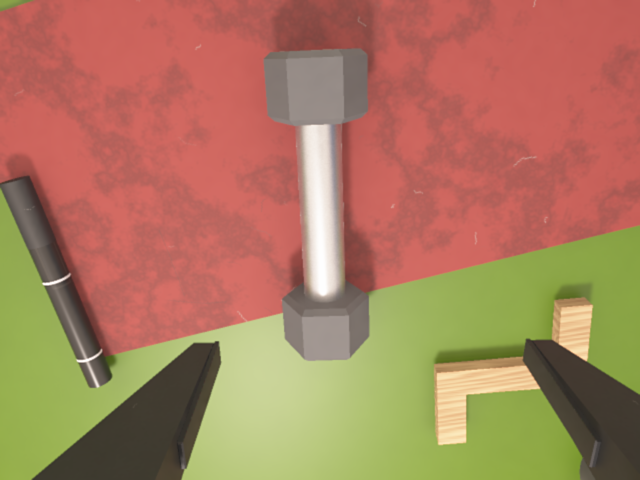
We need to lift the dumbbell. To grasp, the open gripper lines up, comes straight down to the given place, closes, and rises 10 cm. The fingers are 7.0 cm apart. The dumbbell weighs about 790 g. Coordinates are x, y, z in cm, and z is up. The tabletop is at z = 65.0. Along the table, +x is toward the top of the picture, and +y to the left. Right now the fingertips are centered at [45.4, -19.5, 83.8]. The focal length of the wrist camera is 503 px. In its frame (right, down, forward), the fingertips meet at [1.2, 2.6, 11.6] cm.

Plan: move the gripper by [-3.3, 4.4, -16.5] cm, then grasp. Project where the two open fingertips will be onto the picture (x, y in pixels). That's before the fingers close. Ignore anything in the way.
[202, 235] and [327, 234]

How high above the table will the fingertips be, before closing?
2.3 cm

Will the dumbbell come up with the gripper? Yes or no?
No

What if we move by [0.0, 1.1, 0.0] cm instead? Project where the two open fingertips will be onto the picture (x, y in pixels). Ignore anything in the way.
[172, 351] and [475, 349]

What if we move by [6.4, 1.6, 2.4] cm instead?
[40, 66] and [537, 58]

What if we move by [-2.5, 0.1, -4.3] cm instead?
[248, 342] and [462, 340]

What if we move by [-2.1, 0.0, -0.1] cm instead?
[226, 422] and [508, 420]

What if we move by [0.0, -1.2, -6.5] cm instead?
[290, 247] and [490, 245]

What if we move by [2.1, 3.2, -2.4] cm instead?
[109, 232] and [376, 229]
